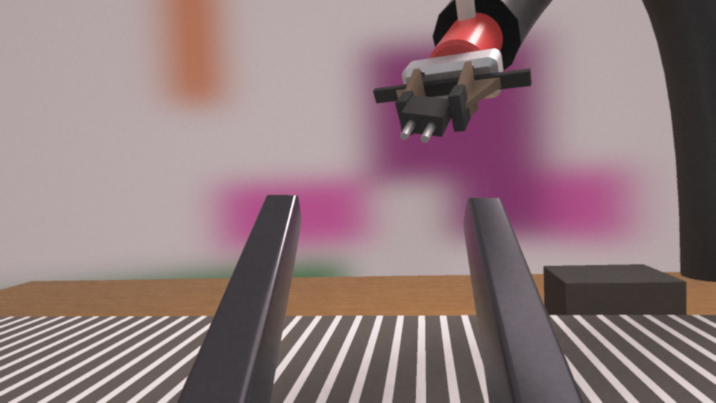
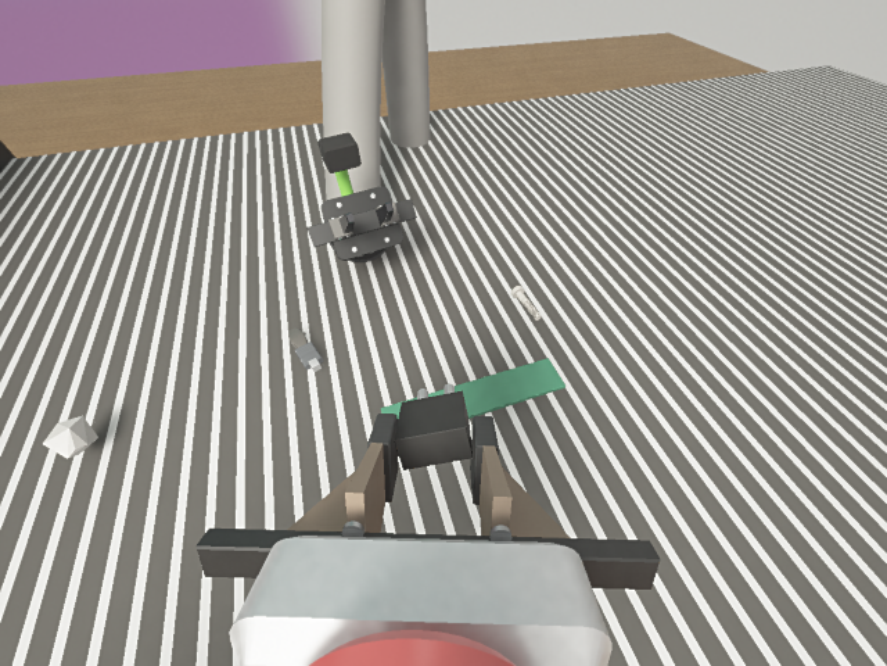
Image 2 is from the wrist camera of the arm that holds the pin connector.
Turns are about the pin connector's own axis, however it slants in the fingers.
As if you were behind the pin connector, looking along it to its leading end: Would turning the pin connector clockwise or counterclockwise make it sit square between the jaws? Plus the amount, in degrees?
Clockwise, 13.2 degrees

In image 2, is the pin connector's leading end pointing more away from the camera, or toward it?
Away
